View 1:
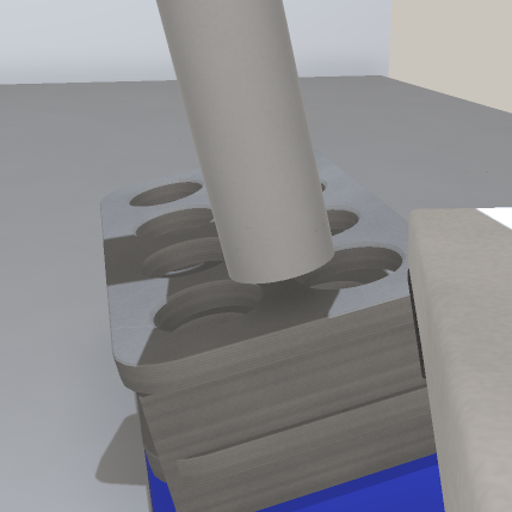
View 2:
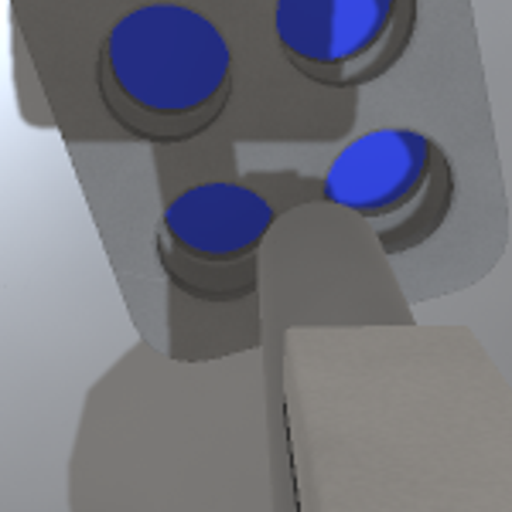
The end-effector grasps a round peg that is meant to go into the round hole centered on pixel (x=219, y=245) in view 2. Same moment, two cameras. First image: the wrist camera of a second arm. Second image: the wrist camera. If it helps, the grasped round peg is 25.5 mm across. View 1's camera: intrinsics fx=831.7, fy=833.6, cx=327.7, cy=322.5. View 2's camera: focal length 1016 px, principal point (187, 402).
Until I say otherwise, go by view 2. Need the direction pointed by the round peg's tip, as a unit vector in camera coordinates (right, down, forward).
[0.04, -0.43, 0.90]
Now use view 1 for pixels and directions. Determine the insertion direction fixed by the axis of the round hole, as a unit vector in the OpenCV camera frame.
[0.18, 0.88, 0.44]
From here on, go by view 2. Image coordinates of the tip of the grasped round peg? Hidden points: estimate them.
(319, 262)
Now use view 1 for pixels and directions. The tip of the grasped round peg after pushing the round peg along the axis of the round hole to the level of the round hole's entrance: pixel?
(288, 292)
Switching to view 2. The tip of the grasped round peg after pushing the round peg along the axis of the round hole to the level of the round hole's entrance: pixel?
(315, 248)
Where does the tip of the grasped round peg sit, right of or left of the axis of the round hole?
Right
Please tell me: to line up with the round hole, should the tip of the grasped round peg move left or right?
Left
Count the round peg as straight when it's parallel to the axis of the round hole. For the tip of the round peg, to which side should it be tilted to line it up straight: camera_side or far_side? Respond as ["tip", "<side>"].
["tip", "camera_side"]
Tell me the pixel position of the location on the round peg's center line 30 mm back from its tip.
(331, 313)
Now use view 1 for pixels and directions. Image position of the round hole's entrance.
(206, 304)
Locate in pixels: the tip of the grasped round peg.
(281, 262)
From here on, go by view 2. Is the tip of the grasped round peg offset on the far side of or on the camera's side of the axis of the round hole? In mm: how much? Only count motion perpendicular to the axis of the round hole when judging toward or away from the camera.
Far side, 4.1 mm
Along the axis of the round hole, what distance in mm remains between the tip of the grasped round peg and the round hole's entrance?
8.0 mm
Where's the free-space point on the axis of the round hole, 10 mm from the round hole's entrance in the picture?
(219, 262)
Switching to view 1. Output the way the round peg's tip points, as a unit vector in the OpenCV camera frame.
[0.20, 0.90, 0.39]
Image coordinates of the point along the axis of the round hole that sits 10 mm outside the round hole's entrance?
(196, 266)
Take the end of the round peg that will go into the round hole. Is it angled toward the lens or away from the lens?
Toward the lens
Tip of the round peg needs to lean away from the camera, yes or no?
Yes
